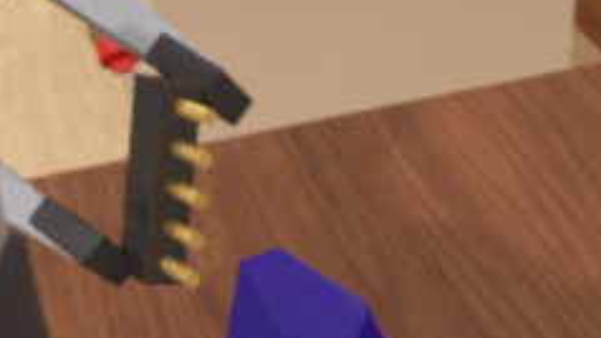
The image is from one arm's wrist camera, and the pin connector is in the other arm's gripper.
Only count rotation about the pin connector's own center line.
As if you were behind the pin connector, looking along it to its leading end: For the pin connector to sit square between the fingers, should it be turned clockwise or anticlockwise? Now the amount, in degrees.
Anticlockwise, 31°

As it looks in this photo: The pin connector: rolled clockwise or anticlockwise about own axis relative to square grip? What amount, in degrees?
Anticlockwise, 31°

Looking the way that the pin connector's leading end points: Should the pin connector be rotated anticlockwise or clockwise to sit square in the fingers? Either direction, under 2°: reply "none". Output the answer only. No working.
Anticlockwise
